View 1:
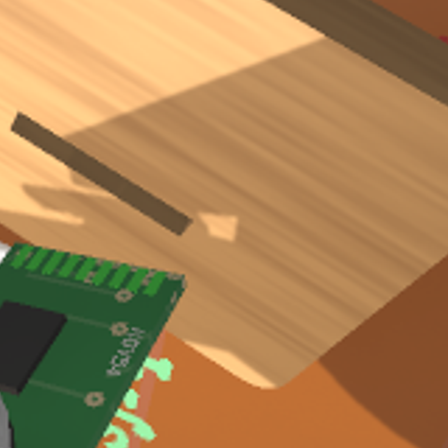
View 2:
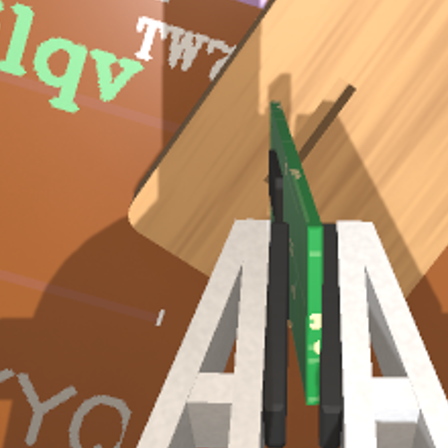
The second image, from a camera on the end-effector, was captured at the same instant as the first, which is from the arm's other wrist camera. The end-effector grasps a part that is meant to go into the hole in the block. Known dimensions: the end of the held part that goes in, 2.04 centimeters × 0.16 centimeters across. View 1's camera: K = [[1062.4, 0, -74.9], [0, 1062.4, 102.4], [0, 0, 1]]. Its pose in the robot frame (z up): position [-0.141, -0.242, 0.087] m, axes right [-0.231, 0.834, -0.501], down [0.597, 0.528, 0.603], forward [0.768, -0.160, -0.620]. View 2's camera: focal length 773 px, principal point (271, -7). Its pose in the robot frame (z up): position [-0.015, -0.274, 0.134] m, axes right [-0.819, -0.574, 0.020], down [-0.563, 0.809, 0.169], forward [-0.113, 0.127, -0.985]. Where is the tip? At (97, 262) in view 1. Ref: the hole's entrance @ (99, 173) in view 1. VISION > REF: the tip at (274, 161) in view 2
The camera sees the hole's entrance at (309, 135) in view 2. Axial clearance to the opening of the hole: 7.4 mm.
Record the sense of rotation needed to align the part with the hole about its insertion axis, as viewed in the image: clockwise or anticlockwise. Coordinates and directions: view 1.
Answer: clockwise
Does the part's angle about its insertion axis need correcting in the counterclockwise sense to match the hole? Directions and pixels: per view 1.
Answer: No.
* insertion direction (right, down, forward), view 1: [0.50, -0.60, 0.62]
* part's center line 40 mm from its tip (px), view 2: (309, 296)
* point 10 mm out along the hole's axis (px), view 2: (314, 157)
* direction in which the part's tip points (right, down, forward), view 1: [0.53, -0.54, 0.65]
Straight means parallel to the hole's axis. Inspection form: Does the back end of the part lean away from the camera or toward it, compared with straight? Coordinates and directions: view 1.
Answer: The back end leans 3° toward the camera.
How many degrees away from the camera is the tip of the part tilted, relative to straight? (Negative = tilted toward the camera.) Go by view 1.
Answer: 3°
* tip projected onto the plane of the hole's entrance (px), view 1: (123, 216)
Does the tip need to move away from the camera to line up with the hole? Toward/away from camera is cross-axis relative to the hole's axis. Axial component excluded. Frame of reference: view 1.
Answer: no
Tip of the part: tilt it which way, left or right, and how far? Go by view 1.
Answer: 3° to the left
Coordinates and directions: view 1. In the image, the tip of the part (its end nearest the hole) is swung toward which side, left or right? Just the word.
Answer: right
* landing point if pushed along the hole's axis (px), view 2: (273, 145)
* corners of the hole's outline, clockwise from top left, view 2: (339, 77), (356, 88), (280, 191), (263, 180)
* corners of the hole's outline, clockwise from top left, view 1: (18, 110), (193, 220), (179, 237), (9, 129)
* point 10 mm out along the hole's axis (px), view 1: (61, 234)
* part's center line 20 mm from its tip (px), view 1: (11, 393)
